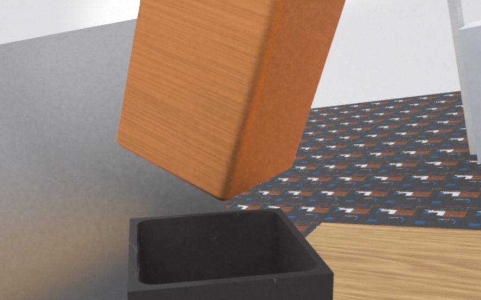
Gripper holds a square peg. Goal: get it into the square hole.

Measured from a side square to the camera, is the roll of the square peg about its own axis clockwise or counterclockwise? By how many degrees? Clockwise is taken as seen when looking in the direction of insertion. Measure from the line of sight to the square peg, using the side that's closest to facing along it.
clockwise, 30.0 degrees
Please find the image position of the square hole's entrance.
(217, 242)
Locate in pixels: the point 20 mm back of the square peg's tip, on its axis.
(228, 68)
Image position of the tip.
(206, 157)
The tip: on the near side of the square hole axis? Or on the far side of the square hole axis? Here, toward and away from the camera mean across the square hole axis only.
far side
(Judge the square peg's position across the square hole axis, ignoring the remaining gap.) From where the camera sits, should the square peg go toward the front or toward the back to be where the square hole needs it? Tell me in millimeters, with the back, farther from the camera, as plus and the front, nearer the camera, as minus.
-17.1 mm
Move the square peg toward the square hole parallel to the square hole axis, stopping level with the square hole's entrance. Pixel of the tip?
(207, 211)
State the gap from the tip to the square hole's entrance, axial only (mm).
12.2 mm
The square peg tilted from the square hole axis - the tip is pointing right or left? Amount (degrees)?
left, 14.3 degrees
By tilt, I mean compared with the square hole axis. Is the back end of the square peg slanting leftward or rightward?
It slants rightward.
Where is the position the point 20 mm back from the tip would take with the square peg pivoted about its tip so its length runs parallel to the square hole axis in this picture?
(203, 63)
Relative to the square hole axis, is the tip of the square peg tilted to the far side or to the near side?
far side
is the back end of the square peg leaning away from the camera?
no
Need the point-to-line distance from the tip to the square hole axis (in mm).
17.2 mm
